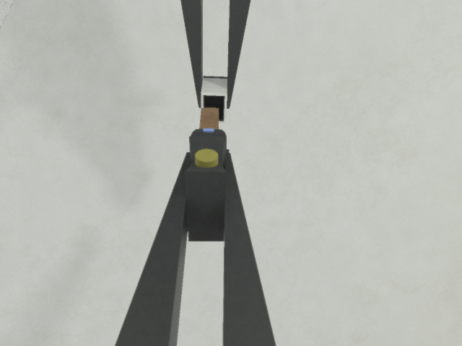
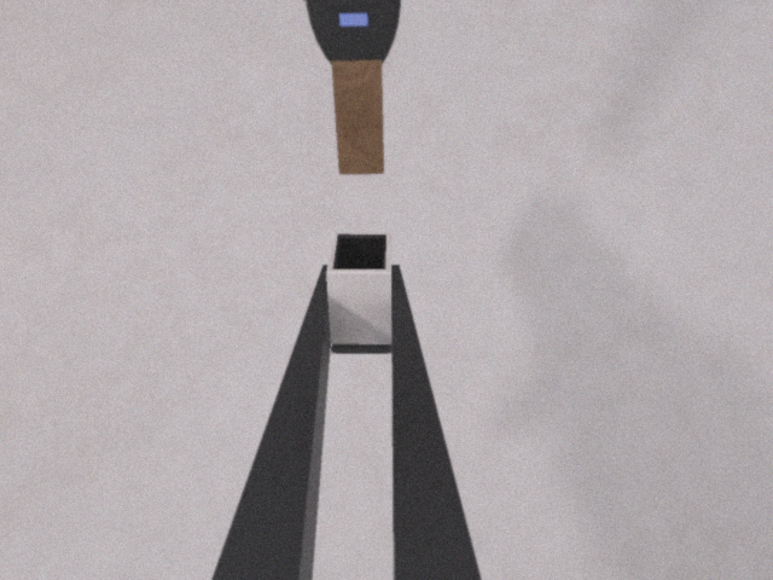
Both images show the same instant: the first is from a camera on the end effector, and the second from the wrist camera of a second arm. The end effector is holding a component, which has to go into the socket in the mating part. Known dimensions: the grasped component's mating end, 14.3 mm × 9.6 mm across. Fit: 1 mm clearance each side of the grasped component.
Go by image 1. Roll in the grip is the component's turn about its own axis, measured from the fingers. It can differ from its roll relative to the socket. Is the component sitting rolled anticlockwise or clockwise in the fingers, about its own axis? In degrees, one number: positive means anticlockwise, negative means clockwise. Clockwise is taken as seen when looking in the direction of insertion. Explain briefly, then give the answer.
Across its tip, its midline runs from (201, 118) to (218, 119)
Square in the fingers, that would run from (201, 118) to (218, 119)
So it's rolled about 0°
Answer: 0
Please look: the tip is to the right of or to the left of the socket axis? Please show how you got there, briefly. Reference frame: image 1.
Tip at (210, 119), socket at (213, 108)
Gap along the axis ≈ 27.9 mm
Pushed straight in, it lands at (211, 95)
Its miss has a component of 2.8 px to the left
Scale that way ≈ 1.62 px/mm
Offset = 2.8 / 1.62 = 1.7 mm
Answer: Left
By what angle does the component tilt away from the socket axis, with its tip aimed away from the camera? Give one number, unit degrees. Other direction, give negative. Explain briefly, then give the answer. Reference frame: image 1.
Tip at (210, 119)
50 mm back along its center line: (207, 172)
If it were straight, that would be at (205, 175)
The difference has a component of 3.0 px nearer to the camera
At about 1.75 px/mm, that's 3.0 / 1.75 = 1.7 mm
Its back end leans asin(1.7 / 50) = 2° that way, so its tip points further from the camera
Answer: 2
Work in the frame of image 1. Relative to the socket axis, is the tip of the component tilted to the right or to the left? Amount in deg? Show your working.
Tip at (210, 119)
50 mm back along its center line: (207, 172)
If it were straight, that would be at (205, 175)
The difference has a component of 1.9 px to the right
At about 2.24 px/mm, that's 1.9 / 2.24 = 0.8 mm
Its back end leans asin(0.8 / 50) = 1° that way, so its tip points to the left
Answer: Left, 1°
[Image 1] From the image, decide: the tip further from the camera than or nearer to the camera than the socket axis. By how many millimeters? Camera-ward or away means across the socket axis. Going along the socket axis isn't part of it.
Nearer, 8.6 mm
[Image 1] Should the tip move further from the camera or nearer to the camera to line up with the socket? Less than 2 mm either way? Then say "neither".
Further
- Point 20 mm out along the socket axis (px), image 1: (212, 125)
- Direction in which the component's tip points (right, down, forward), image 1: [-0.02, -0.59, 0.81]
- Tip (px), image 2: (362, 161)
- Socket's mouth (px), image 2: (360, 250)
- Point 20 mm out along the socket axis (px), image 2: (358, 178)
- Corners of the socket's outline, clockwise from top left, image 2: (340, 235), (383, 235), (382, 267), (335, 267)
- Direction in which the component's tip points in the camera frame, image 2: [0.02, 0.81, 0.58]
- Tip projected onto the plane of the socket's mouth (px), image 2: (364, 268)
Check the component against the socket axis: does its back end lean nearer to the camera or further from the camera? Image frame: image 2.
Nearer
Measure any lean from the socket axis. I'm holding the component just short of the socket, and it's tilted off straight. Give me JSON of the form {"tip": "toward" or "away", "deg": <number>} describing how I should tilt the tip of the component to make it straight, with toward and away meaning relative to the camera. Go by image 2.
{"tip": "toward", "deg": 2}
